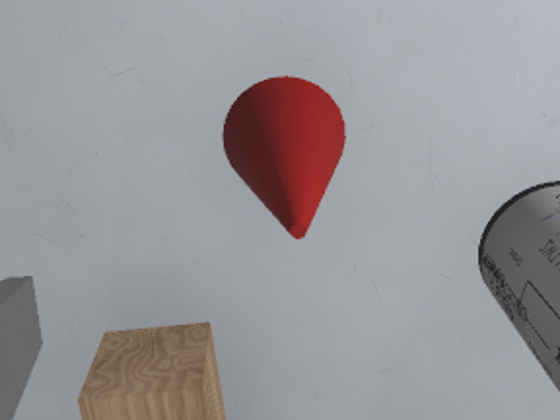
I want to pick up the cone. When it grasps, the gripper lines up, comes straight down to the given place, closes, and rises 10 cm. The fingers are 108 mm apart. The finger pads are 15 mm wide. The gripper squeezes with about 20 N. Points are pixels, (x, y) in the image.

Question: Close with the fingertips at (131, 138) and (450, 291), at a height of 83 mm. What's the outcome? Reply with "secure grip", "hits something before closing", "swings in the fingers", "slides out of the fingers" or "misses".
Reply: secure grip
